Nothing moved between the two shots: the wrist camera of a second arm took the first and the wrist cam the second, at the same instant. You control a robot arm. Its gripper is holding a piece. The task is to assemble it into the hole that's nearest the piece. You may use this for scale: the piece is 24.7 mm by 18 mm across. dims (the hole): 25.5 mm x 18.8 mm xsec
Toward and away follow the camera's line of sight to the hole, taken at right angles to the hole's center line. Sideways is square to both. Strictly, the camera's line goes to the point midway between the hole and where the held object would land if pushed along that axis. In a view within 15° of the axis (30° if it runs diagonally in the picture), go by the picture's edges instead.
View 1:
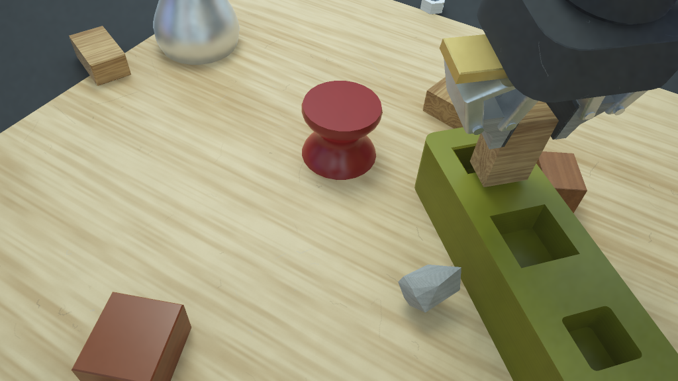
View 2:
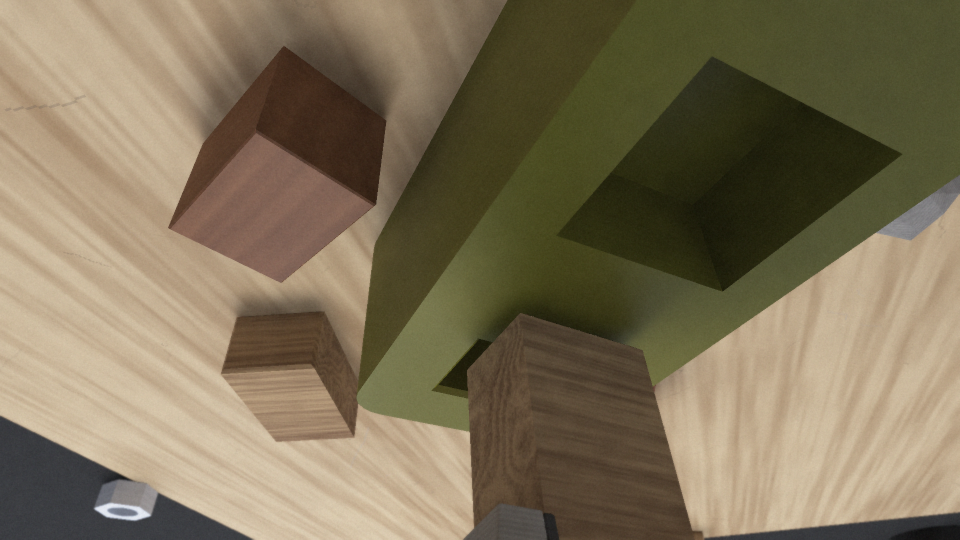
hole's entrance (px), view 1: (482, 156)
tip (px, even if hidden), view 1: (497, 171)
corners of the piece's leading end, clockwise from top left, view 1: (471, 163), (510, 157), (524, 179), (484, 186)
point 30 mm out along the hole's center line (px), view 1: (497, 114)
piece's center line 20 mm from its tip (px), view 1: (509, 145)
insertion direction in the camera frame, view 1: [-0.05, 0.66, 0.75]
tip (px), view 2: (553, 355)
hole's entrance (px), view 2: (517, 381)
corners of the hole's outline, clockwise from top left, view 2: (480, 342), (600, 372), (548, 413), (438, 389)
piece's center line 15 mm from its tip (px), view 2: (565, 435)
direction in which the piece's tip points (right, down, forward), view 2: [-0.05, -0.74, 0.67]
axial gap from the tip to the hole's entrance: 3 mm
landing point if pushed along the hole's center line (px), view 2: (551, 343)
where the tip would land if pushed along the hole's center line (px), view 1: (496, 174)
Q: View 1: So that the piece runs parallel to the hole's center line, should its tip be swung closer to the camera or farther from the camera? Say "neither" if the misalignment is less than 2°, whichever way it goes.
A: closer
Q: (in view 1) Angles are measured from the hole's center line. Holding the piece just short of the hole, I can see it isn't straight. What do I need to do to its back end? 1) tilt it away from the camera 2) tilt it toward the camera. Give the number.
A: 1
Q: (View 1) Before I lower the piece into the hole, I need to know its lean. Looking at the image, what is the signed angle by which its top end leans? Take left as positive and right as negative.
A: -2°
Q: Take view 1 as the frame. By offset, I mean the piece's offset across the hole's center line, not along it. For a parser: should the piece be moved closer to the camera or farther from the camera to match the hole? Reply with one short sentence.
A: It should be moved farther from the camera.
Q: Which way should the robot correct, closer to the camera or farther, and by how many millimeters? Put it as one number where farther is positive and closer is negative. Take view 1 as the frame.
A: +10 mm
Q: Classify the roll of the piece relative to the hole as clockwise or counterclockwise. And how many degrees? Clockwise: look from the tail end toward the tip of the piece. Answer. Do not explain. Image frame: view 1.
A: 2° clockwise
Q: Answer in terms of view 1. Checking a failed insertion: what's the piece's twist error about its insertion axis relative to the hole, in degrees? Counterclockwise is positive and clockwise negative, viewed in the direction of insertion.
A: -2°
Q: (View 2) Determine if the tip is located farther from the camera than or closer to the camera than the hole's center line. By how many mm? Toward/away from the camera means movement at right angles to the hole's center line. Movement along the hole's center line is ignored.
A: 13 mm closer
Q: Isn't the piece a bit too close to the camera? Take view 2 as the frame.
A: Yes
